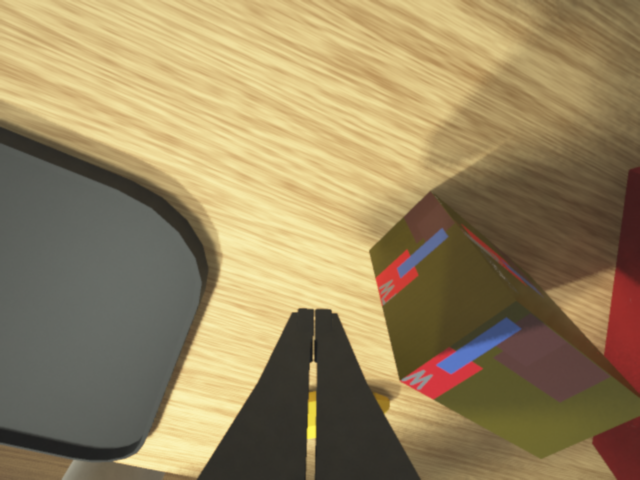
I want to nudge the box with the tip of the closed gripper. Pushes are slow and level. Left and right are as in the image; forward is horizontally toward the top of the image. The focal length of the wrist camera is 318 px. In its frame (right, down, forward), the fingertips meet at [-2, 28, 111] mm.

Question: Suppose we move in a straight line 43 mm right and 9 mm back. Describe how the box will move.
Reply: It slides along with almost no turn.
